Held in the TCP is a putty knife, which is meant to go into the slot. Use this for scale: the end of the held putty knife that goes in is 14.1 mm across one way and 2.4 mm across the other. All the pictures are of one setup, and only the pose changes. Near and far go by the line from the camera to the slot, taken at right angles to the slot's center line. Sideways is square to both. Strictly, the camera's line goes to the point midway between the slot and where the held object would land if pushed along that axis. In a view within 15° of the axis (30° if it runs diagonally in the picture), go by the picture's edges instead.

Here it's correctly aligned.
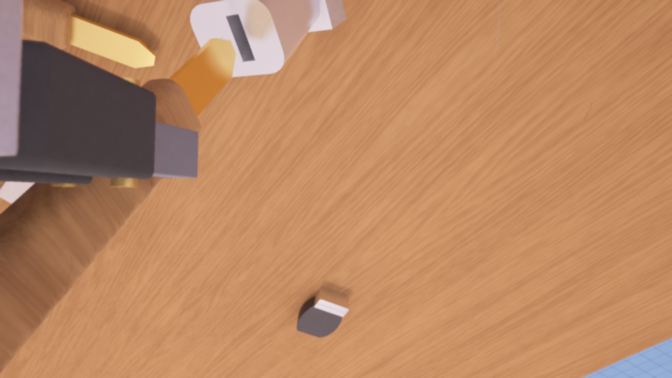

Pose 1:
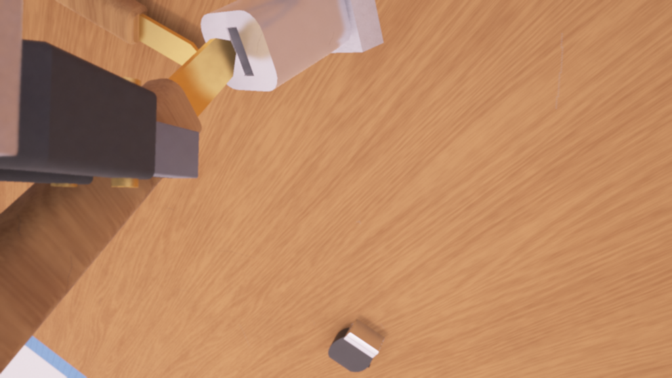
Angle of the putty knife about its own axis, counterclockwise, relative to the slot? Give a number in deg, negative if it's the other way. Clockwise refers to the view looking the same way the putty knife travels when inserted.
-2

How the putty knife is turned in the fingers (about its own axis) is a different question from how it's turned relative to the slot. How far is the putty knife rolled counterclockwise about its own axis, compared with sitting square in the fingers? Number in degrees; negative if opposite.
3

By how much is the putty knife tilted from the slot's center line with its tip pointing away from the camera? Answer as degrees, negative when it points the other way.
18

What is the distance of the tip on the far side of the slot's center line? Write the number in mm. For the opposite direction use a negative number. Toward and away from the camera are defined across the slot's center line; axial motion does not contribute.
2.1

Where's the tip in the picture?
(232, 47)

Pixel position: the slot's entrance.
(240, 52)

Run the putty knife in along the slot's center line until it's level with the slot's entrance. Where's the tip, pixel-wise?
(233, 46)

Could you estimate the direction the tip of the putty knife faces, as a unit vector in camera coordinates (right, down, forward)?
[0.28, -0.66, 0.70]

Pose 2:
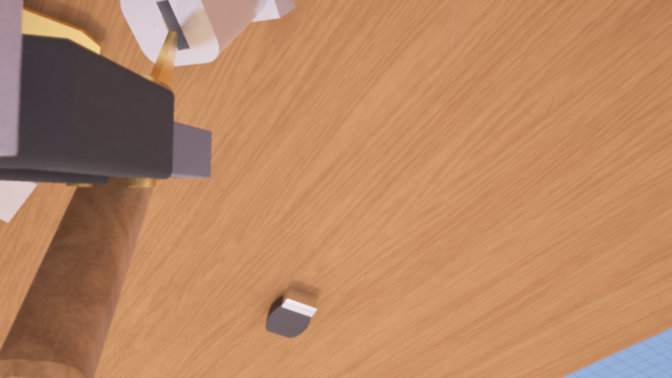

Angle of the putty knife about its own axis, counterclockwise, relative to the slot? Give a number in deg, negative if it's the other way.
-31

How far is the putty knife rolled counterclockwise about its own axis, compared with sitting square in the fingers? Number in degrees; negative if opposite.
-32

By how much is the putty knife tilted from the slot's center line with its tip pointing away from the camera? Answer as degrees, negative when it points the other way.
13

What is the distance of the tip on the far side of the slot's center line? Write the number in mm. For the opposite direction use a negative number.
2.2

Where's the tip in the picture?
(175, 38)

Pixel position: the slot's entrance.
(172, 25)

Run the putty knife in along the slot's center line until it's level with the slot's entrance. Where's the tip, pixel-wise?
(176, 37)

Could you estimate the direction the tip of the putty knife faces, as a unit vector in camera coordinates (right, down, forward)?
[-0.04, -0.72, 0.69]

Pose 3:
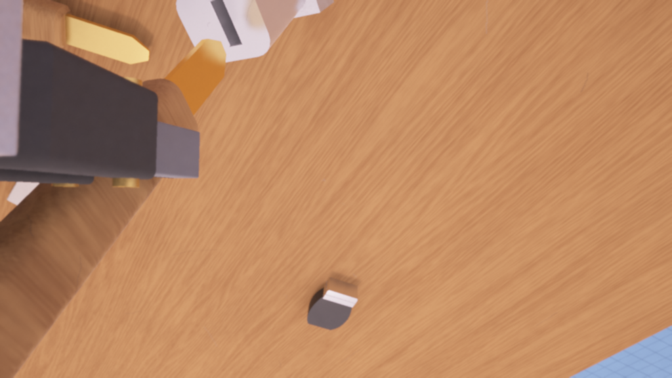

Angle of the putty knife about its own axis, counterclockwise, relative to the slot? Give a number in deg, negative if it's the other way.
-3

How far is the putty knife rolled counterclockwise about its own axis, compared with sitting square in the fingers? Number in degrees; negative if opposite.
0

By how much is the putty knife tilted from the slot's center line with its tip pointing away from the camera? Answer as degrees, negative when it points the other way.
3

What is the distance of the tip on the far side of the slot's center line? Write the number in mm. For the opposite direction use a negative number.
0.2

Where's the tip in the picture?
(222, 48)

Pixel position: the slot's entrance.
(225, 23)

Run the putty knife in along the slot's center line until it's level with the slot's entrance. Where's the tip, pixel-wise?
(235, 34)

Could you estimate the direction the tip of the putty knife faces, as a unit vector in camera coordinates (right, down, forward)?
[0.22, -0.66, 0.72]

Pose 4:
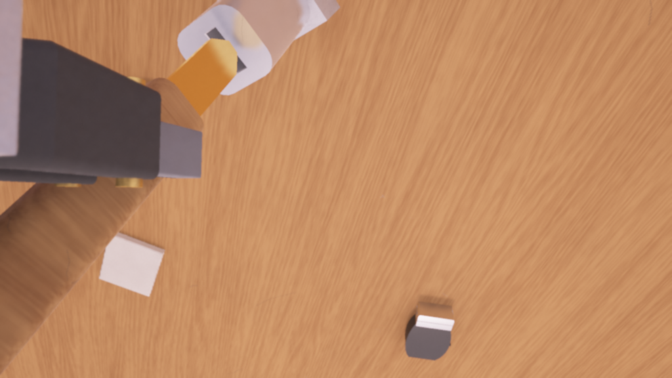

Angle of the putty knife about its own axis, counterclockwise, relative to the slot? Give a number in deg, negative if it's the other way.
-5

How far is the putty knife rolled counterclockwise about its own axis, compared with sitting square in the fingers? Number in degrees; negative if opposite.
16

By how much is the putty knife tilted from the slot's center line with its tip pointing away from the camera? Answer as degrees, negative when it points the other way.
0

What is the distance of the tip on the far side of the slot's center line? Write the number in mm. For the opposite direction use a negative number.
-5.2

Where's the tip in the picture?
(232, 47)

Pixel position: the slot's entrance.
(226, 51)

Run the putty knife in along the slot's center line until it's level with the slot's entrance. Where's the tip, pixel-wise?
(235, 44)

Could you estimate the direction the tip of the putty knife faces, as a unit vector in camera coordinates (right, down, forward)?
[0.28, -0.66, 0.70]

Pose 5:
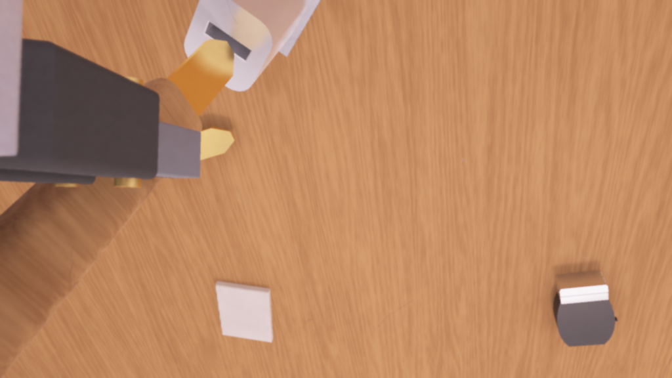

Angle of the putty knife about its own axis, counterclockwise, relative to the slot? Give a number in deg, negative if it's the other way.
-34

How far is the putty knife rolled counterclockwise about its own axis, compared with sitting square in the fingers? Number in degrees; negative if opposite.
11

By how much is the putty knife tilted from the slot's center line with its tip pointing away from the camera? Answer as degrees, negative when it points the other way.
1

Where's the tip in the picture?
(229, 48)

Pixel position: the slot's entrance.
(227, 42)

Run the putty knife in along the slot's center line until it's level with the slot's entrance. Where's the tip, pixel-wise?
(232, 45)

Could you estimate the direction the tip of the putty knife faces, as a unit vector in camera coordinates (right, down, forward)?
[0.26, -0.66, 0.71]

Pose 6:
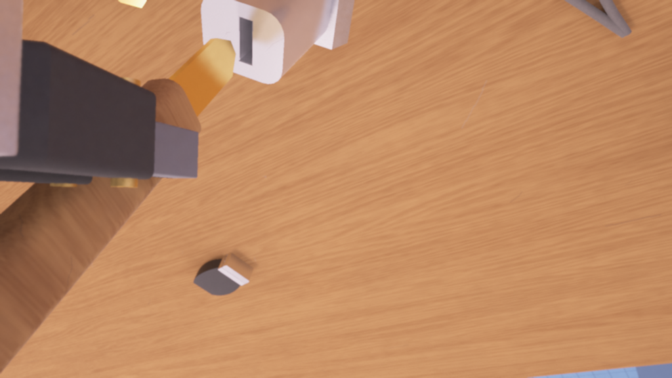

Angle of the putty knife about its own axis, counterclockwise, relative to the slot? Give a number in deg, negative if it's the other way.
22

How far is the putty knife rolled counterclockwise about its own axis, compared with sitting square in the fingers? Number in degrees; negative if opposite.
0

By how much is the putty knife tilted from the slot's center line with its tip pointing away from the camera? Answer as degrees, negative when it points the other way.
4

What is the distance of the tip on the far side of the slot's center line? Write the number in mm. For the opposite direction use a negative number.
1.2

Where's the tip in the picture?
(232, 47)

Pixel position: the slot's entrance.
(245, 41)

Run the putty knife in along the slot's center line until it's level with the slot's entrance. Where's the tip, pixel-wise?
(240, 40)

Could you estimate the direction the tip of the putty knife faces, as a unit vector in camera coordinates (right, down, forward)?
[0.28, -0.66, 0.70]

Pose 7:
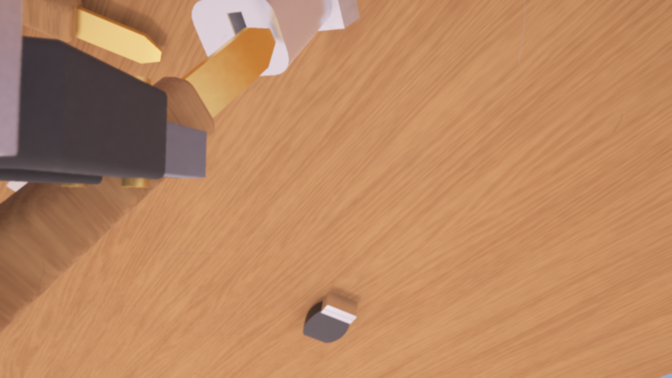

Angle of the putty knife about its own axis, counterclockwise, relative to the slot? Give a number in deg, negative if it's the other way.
5

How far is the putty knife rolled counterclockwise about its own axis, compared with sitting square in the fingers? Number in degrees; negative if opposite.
6

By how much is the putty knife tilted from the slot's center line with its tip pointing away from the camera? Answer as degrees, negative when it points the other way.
-14

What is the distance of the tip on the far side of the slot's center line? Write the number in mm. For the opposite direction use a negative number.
-10.7

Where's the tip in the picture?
(271, 35)

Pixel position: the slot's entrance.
(243, 37)

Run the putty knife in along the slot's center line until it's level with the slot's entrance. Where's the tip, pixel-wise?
(273, 33)

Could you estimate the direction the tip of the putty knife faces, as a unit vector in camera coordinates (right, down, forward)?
[0.52, -0.67, 0.52]
